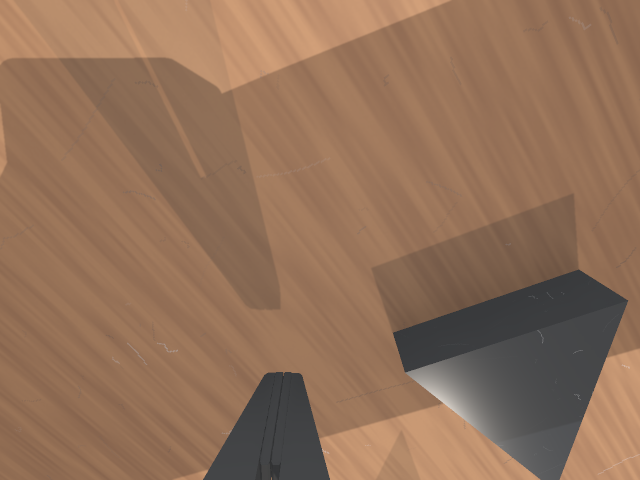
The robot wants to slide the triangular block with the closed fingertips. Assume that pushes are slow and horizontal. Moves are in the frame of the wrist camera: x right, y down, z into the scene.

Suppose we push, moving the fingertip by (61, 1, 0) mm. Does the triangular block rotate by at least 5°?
Yes.

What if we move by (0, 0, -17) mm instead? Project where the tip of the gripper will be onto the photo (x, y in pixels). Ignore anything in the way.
(277, 407)

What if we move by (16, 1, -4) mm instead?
(341, 389)
